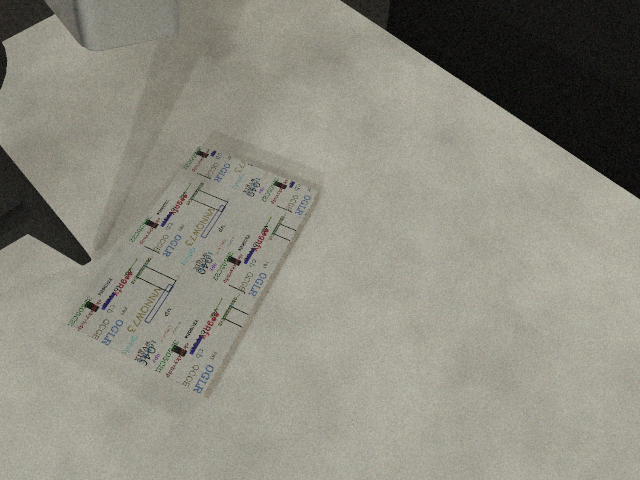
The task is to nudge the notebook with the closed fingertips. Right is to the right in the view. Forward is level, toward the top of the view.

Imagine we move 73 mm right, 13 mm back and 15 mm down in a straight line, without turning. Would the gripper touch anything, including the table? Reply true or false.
true
